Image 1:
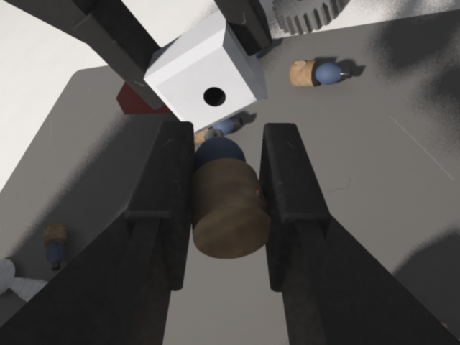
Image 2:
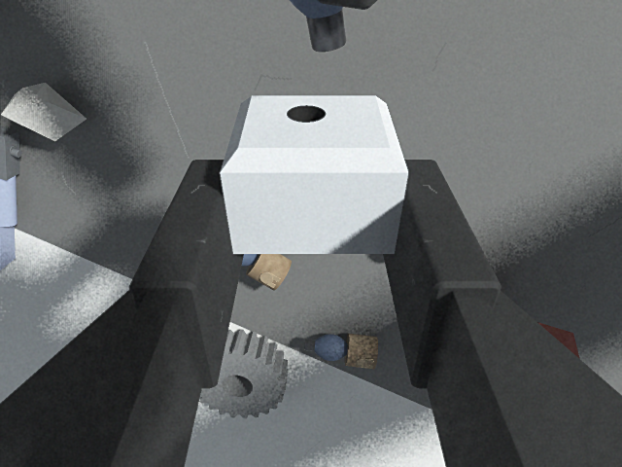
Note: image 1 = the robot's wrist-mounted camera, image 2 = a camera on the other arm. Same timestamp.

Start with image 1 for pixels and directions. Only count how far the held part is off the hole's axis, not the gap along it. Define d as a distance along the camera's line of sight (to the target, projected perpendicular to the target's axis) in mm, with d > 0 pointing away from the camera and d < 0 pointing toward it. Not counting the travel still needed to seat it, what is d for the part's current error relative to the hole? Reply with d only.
7
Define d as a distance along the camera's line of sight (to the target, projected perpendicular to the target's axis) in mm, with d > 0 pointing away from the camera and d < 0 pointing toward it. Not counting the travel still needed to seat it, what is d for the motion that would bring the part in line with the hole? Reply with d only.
-7
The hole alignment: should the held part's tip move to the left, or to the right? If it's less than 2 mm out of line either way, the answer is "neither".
neither
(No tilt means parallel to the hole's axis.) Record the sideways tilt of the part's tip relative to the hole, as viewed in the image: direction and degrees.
Left, 8°
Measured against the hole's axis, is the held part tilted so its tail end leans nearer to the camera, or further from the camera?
nearer
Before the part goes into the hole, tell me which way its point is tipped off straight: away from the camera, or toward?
Away
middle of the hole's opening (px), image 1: (214, 97)
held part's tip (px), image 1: (214, 136)
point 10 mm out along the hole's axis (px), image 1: (213, 119)
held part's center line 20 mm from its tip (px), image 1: (223, 185)
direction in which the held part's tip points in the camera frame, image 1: [-0.14, -0.62, 0.77]
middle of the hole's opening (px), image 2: (306, 113)
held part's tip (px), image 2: (329, 45)
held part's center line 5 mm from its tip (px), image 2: (323, 10)
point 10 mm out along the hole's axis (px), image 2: (305, 47)
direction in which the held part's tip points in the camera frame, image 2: [0.19, 0.73, 0.66]
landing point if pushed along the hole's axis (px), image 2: (327, 98)
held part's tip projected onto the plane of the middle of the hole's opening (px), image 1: (215, 117)
